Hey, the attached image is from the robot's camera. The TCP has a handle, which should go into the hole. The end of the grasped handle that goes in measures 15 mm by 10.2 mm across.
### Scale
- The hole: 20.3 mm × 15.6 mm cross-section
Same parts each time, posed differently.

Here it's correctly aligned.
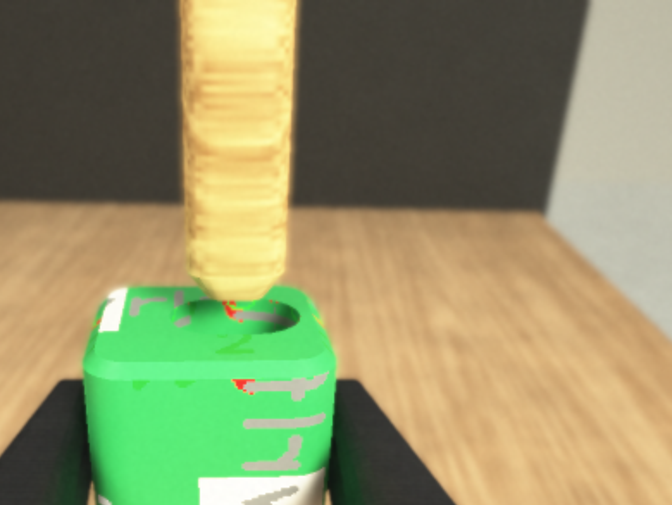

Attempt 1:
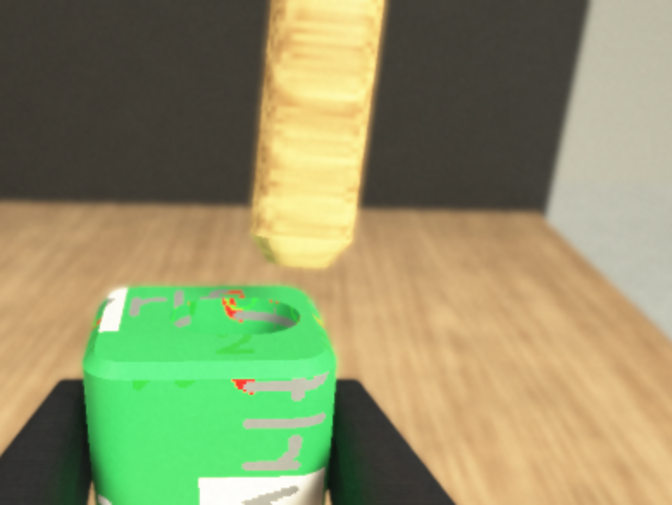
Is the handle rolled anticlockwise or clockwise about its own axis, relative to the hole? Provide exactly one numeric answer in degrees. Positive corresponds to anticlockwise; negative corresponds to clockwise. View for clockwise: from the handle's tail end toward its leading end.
2
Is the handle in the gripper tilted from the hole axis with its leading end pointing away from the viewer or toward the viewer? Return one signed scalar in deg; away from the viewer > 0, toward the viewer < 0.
-8
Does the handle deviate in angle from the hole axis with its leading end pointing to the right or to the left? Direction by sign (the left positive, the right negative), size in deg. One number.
4
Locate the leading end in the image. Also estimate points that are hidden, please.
(297, 263)
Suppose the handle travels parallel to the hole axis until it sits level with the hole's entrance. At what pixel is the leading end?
(294, 319)
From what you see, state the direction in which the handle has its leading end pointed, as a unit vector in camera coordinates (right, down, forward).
[-0.08, 0.94, 0.34]
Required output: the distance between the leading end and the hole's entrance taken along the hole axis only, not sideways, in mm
9

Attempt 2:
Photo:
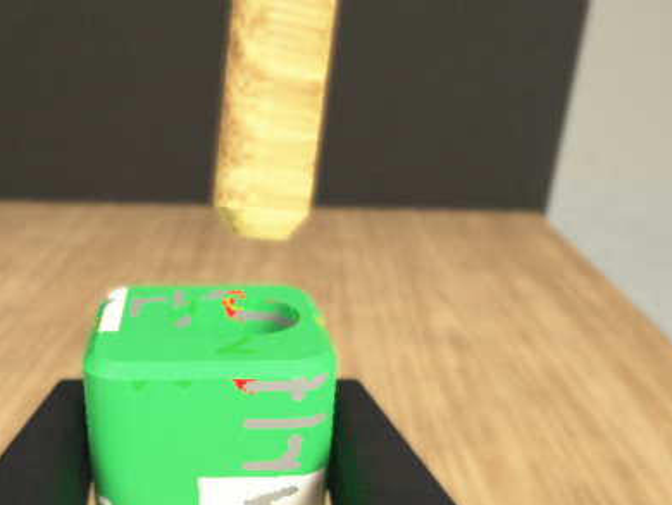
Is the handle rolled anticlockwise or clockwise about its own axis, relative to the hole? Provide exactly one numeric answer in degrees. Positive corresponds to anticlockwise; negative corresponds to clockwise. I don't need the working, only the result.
22
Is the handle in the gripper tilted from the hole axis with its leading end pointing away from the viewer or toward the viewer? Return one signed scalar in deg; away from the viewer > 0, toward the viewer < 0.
-12
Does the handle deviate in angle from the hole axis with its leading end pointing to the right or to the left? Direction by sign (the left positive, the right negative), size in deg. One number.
5
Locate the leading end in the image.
(258, 236)
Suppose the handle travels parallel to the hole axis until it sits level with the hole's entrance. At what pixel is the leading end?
(256, 305)
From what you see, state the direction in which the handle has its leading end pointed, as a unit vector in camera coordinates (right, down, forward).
[-0.10, 0.96, 0.28]
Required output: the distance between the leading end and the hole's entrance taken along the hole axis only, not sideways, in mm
11

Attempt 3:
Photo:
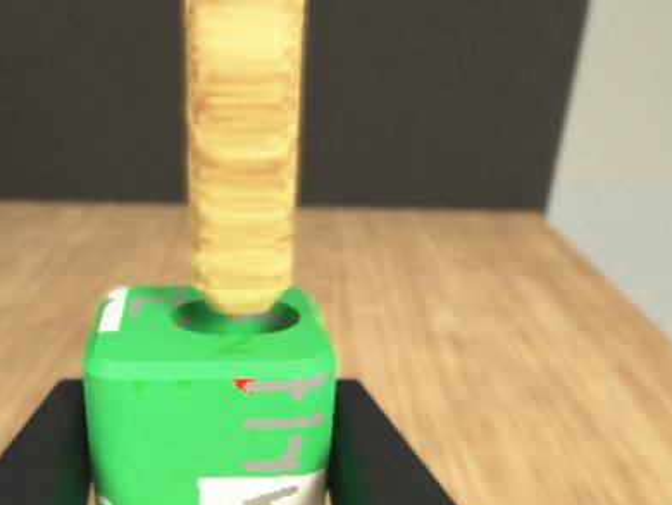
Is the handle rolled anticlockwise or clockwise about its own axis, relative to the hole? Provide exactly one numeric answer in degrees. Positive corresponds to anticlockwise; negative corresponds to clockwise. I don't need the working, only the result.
-1
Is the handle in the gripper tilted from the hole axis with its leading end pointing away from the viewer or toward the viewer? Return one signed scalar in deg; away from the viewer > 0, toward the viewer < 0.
0
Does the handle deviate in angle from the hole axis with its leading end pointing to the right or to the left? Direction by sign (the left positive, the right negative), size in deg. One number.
0
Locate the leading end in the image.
(240, 306)
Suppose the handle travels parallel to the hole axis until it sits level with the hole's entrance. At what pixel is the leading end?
(240, 321)
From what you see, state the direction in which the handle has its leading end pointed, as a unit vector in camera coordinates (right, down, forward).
[0.00, 0.88, 0.47]
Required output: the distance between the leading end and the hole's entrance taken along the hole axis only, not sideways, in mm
2

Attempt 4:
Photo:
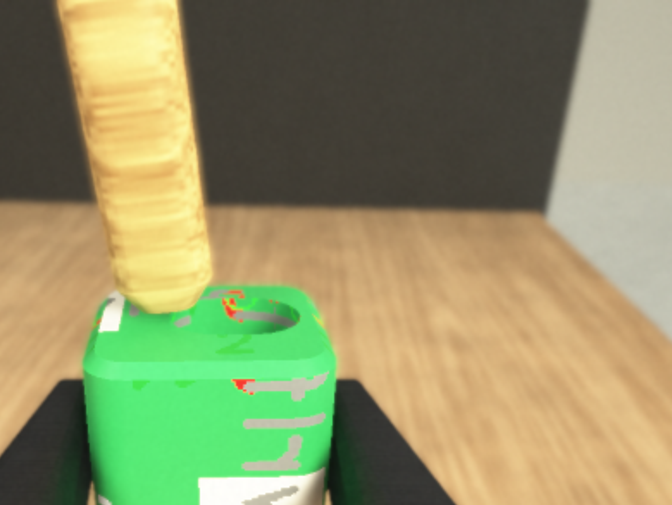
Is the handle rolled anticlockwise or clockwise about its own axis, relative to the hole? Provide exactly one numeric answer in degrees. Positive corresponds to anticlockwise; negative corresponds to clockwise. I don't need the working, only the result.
-4
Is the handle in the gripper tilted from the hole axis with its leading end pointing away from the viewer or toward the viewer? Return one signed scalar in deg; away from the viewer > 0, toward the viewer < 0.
3
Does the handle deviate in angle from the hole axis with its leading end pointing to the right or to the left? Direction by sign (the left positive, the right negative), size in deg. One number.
-7
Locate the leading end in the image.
(167, 304)
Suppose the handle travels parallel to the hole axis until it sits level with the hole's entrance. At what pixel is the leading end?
(168, 315)
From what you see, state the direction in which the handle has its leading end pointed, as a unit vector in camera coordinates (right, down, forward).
[0.12, 0.85, 0.51]
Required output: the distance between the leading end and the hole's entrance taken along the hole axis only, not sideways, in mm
2

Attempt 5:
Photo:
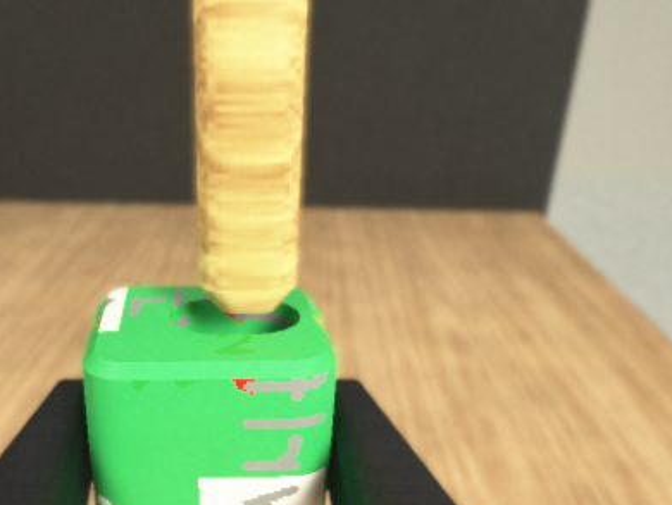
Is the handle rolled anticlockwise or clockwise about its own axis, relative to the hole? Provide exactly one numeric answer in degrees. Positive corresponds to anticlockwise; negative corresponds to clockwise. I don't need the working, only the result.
0
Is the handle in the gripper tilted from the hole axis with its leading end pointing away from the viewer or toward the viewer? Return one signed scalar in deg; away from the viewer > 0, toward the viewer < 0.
0
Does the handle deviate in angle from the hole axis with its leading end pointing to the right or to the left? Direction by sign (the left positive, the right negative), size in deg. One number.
0
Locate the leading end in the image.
(247, 306)
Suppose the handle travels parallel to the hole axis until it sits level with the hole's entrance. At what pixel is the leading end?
(246, 312)
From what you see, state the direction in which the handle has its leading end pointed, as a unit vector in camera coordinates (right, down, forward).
[0.01, 0.88, 0.47]
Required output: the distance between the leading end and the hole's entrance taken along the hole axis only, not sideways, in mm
1

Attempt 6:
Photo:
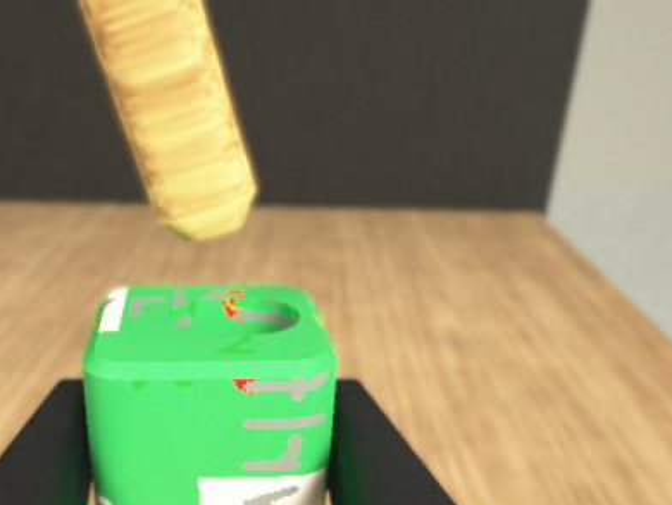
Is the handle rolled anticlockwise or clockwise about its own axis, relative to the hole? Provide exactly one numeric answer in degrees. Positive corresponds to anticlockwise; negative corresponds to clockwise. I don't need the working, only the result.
-2
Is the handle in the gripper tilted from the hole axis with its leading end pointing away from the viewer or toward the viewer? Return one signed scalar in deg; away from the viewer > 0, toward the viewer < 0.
2
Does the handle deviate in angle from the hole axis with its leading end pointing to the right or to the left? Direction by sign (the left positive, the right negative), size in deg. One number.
-18
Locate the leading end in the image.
(214, 230)
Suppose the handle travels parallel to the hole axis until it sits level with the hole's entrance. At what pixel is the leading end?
(214, 315)
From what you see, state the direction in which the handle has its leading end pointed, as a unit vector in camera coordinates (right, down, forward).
[0.30, 0.83, 0.47]
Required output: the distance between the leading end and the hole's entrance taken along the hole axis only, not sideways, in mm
13
